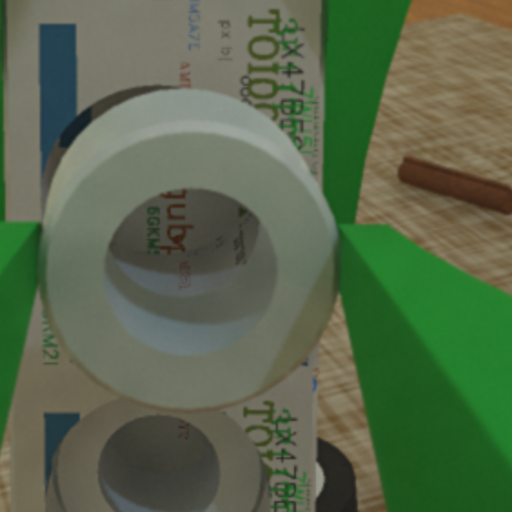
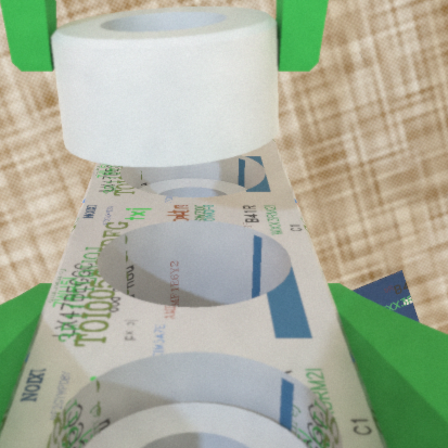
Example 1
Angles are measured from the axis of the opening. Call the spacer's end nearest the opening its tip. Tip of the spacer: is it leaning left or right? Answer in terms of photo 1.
Left.

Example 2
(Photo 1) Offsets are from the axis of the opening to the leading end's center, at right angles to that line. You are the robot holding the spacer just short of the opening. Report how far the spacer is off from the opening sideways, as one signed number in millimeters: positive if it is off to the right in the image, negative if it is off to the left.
+3.2 mm

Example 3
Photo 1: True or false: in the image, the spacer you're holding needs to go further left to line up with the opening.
True

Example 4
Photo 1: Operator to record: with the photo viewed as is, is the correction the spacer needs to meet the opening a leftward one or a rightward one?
Leftward

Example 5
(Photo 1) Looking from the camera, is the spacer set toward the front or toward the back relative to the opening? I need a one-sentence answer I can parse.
It is set toward the front.

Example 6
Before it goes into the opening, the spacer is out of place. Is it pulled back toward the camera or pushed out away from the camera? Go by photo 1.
Pulled back
